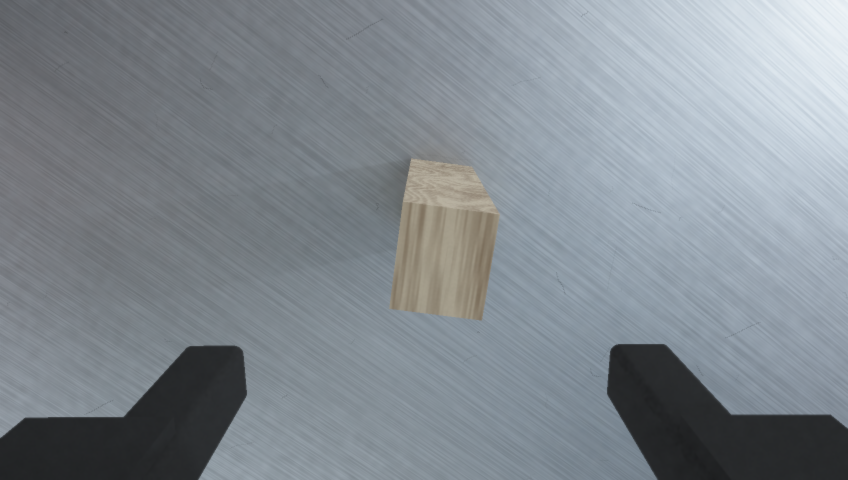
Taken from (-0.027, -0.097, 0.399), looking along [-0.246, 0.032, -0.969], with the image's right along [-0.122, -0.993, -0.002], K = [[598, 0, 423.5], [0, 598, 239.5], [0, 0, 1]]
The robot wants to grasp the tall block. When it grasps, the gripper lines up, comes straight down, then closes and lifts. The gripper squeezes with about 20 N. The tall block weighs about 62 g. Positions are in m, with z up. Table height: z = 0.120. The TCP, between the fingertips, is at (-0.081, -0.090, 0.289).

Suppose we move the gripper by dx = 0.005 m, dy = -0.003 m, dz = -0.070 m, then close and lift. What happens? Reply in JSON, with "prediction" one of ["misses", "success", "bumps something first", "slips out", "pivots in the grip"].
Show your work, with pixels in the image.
Open fingertips: (319, 251) and (550, 250)
Their height above the table: 0.099 m
Way in: clear.
The fingers overlap it by 0.008 m from their tips.
Width at the pads: 0.029 m
Once gripped, the pads press on it about 5° from head-on.
Weight: about 62 g
Center of mass: (439, 222), 0.001 m horizontally from the middle of where it's gripped
The pads can hold that.
Answer: {"prediction": "success"}
